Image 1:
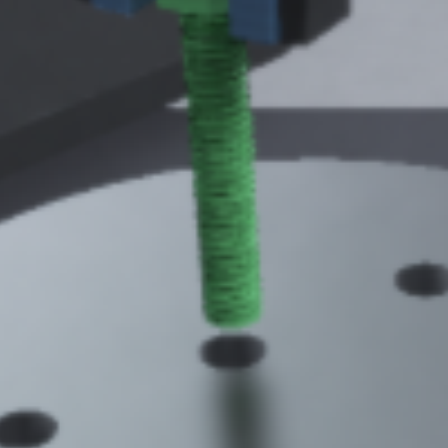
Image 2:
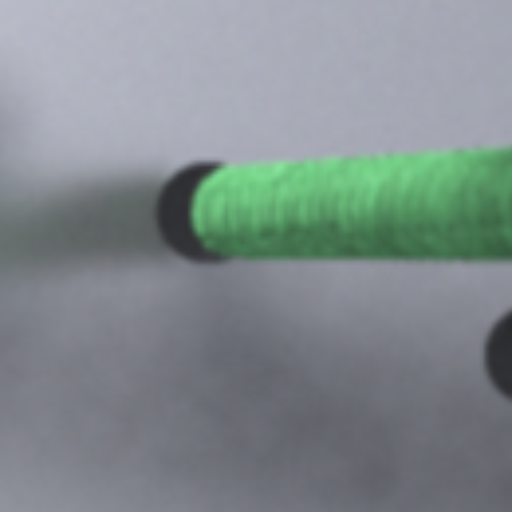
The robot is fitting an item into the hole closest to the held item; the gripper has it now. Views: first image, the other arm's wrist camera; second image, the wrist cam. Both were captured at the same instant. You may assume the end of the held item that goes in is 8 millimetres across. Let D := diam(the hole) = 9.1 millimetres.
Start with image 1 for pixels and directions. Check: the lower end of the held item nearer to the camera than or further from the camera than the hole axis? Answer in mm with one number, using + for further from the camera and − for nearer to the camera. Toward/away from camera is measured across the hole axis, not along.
0.6
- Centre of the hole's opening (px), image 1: (232, 351)
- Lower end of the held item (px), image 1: (233, 314)
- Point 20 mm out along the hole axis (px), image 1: (224, 217)
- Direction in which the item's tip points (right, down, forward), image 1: [0.05, 0.80, 0.60]
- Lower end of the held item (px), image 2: (237, 212)
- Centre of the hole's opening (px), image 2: (208, 212)
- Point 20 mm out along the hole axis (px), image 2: (364, 206)
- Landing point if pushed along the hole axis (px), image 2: (200, 213)
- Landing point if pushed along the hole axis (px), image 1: (235, 348)
